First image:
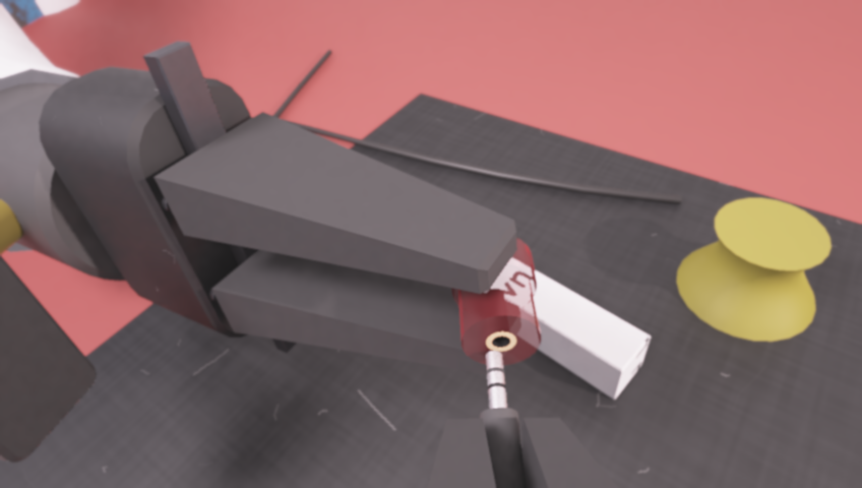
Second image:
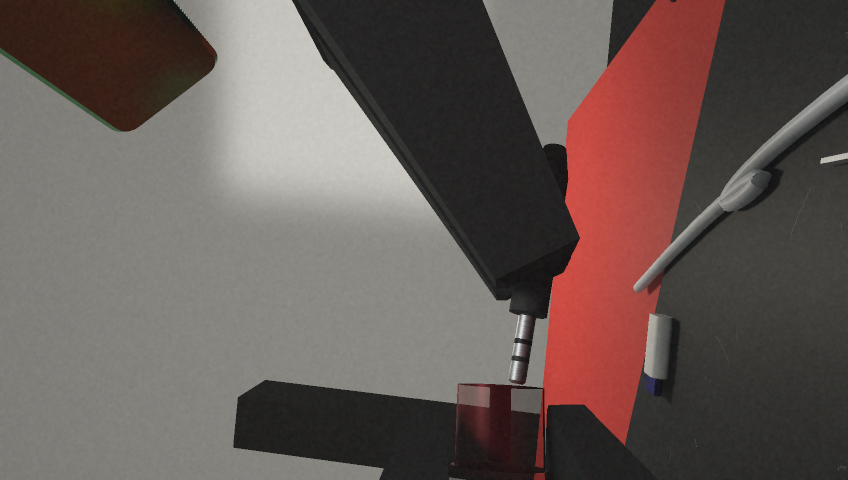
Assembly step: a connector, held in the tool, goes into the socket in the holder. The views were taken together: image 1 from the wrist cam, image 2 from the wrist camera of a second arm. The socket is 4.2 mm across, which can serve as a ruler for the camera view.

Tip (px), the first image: (493, 353)
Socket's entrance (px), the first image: (501, 341)
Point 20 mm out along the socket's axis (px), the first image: (512, 425)
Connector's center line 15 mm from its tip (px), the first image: (499, 419)
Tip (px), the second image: (516, 383)
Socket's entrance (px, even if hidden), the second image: (500, 386)
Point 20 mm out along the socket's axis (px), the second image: (502, 288)
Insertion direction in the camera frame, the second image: [-0.06, 0.96, -0.29]
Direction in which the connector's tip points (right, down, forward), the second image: [-0.21, 0.94, -0.26]
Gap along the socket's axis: 0.7 mm
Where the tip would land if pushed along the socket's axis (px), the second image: (516, 386)
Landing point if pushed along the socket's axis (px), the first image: (493, 350)
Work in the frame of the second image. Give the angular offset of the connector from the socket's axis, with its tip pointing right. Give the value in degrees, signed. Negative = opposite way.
-9
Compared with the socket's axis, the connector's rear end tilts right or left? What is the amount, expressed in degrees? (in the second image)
9° right
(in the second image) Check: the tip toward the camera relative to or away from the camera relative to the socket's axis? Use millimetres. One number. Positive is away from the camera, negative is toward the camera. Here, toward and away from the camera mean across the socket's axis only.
-1.5
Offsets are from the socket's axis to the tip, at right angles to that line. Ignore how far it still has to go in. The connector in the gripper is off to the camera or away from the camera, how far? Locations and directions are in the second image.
To the camera, 1.5 mm.
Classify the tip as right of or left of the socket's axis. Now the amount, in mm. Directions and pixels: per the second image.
3.1 mm right
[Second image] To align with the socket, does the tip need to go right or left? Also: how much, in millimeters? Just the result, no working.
3.1 mm left
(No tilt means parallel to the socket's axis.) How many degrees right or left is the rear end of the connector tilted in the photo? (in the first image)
2° left.
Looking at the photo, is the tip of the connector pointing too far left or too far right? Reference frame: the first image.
It's pointing too far right.
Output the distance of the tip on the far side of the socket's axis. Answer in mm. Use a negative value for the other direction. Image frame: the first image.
2.9
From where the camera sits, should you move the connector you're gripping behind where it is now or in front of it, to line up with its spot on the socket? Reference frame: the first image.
In front
